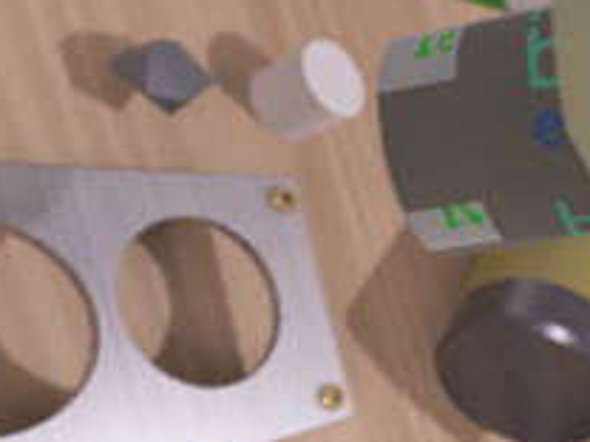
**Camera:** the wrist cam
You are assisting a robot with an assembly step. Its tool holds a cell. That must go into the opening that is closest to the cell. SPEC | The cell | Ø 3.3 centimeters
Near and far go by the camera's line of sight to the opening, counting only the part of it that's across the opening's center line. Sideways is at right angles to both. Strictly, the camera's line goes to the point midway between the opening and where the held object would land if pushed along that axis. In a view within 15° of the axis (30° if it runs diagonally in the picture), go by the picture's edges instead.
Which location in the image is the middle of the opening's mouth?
(206, 301)

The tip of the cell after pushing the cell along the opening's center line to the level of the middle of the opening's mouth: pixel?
(183, 247)

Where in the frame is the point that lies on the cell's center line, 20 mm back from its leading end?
(552, 128)

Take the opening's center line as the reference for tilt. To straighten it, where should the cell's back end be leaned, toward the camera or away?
It should be leaned toward the camera.

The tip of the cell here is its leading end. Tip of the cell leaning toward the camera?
Yes

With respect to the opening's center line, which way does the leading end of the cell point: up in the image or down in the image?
Up

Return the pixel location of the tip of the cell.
(426, 150)

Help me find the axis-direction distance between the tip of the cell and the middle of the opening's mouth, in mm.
61 mm

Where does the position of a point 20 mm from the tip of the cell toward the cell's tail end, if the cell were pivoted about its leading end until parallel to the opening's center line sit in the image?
(534, 107)

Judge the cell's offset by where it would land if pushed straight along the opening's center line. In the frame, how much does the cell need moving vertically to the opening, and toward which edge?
11 mm, toward the bottom edge
